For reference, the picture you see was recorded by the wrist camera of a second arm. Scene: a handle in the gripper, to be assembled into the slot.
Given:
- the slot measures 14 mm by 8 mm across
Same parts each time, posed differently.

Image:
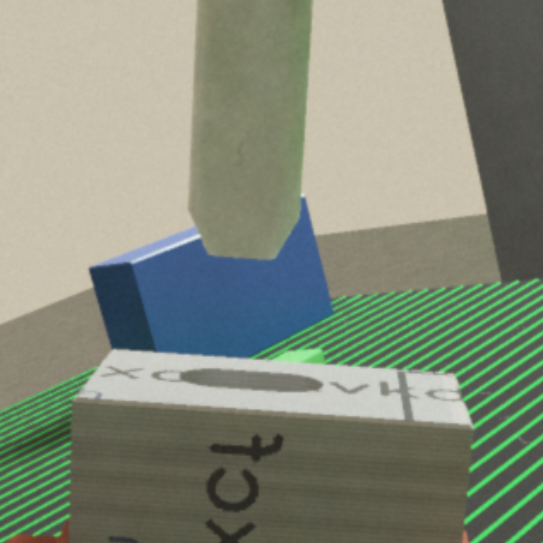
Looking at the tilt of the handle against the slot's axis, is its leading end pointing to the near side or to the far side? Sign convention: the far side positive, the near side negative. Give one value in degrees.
0
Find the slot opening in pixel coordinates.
[251, 380]
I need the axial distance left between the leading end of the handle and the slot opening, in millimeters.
12 mm

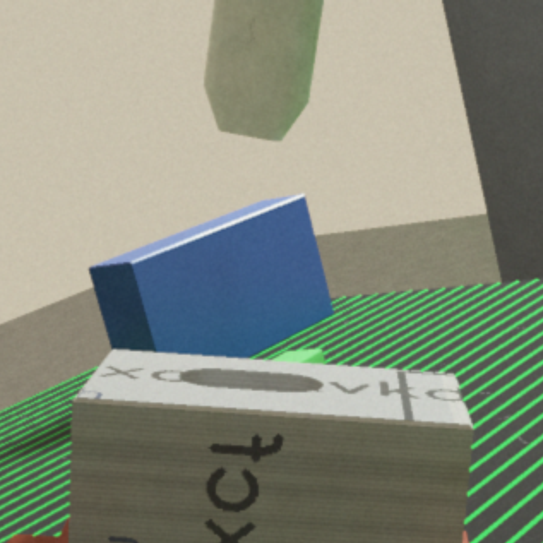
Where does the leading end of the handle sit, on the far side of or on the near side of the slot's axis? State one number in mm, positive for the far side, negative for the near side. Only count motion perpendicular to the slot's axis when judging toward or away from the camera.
+5
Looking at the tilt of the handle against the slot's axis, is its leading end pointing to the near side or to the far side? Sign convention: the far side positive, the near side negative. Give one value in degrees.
0
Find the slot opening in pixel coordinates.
[251, 380]
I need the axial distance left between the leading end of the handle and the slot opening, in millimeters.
23 mm

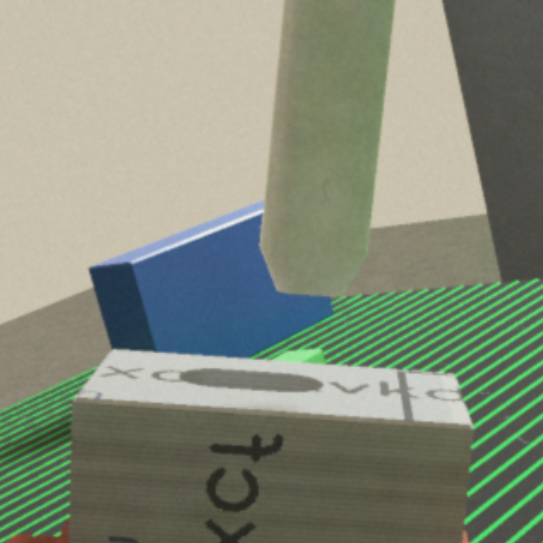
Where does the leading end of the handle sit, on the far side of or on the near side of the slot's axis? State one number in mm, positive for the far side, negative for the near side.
-2
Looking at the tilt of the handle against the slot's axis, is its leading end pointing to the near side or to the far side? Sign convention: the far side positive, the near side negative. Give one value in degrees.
-3
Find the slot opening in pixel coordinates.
[251, 380]
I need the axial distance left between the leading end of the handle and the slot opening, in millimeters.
9 mm

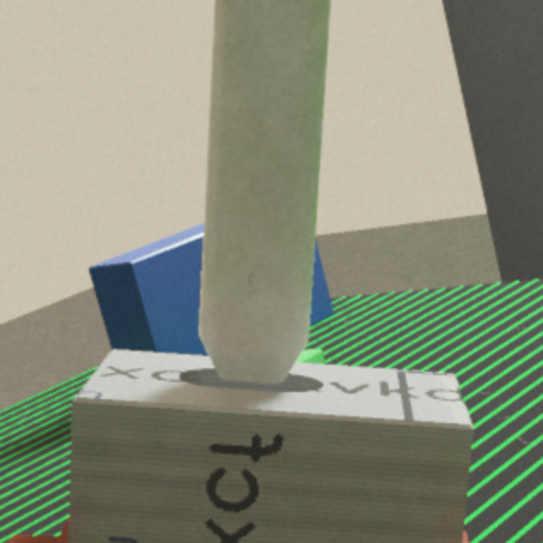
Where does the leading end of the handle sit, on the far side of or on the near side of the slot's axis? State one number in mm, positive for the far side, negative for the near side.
0
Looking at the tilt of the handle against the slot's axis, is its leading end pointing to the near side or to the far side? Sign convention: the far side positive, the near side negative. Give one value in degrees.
0
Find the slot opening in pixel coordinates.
[251, 380]
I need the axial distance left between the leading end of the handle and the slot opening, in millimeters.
0 mm

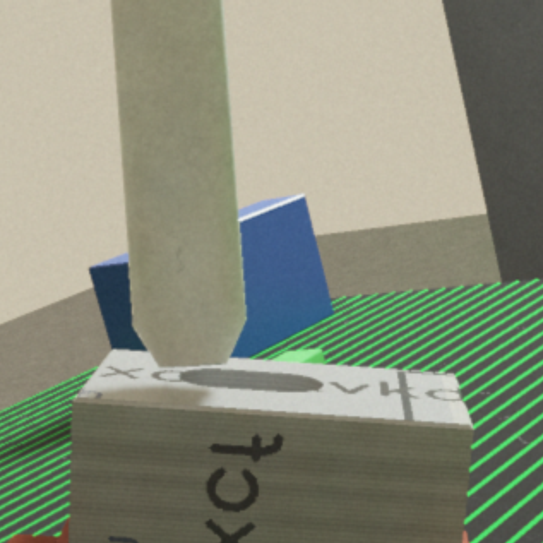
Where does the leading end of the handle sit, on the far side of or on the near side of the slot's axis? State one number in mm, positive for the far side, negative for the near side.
-4
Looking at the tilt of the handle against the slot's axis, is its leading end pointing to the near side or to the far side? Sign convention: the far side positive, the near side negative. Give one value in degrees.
-16
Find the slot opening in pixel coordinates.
[251, 380]
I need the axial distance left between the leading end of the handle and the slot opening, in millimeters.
2 mm

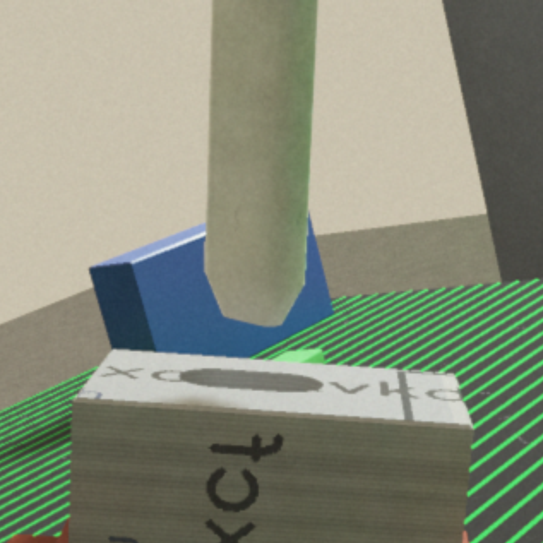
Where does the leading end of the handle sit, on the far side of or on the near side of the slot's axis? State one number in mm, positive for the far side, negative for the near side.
-3
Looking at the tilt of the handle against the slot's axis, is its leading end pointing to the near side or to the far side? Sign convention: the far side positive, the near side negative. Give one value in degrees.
+4
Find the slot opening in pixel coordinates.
[251, 380]
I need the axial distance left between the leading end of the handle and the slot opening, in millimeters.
7 mm

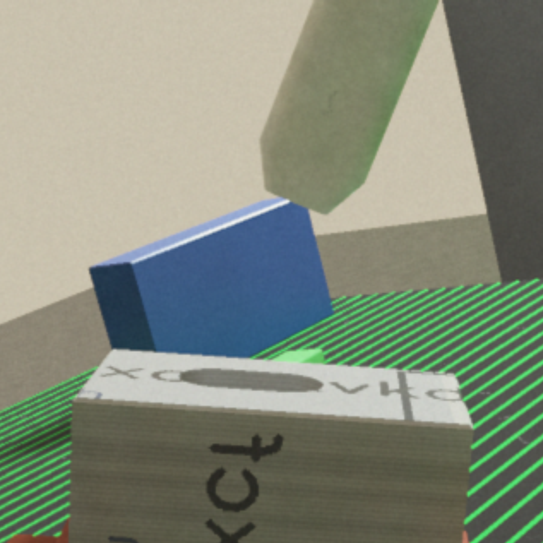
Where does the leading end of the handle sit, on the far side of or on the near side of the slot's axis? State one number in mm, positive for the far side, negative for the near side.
-1
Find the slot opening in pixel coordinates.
[251, 380]
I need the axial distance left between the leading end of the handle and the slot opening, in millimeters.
17 mm

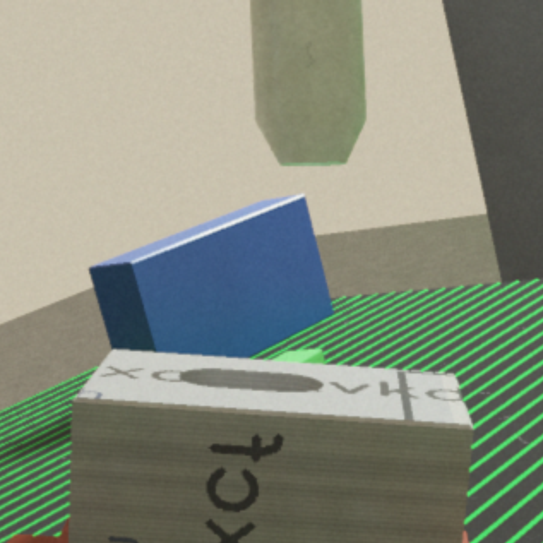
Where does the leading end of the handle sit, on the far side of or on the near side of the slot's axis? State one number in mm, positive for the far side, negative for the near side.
-1
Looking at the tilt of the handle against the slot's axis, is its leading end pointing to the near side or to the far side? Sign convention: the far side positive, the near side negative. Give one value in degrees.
-11
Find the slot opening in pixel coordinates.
[251, 380]
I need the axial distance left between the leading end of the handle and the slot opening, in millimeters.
21 mm
